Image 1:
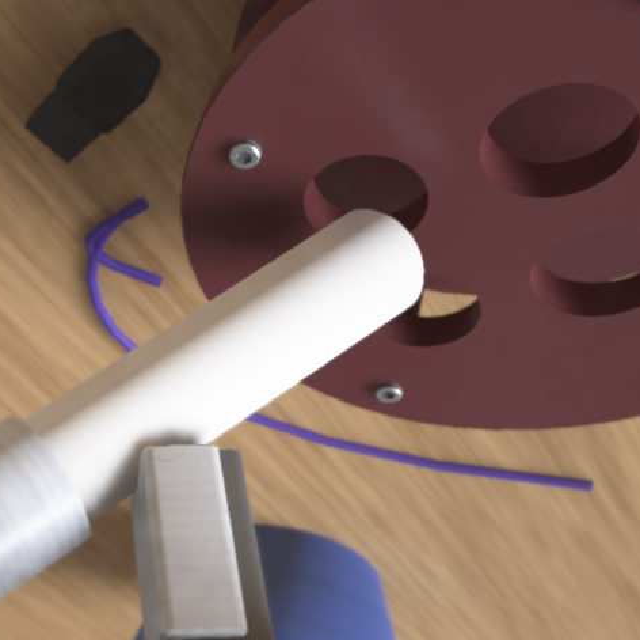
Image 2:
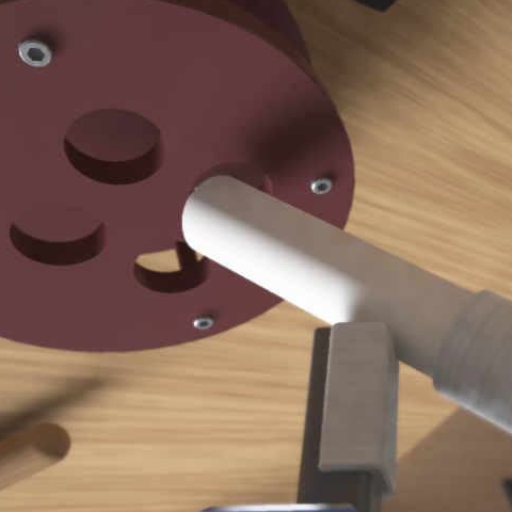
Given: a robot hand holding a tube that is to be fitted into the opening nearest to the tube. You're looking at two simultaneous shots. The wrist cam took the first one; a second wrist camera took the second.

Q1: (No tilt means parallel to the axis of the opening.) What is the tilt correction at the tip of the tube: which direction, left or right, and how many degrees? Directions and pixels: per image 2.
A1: Right, 34°

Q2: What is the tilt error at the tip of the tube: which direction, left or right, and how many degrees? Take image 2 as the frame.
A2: Left, 34°

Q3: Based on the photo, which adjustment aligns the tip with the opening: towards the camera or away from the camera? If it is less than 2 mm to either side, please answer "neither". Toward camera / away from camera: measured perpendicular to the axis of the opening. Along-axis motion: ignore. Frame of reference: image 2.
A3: Away

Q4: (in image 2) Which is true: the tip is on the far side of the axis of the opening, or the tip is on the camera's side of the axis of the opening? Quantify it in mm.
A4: Camera's side, 2.5 mm

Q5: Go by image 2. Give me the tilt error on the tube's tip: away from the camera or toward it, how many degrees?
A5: Away from the camera, 8°
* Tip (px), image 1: [380, 258]
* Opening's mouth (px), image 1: [364, 203]
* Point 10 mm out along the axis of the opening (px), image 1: [351, 254]
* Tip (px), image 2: [212, 213]
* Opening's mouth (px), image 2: [232, 194]
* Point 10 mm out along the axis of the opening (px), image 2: [243, 229]
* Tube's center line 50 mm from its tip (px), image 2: [422, 320]
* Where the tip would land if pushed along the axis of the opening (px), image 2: [205, 190]
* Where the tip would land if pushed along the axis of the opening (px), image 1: [388, 226]
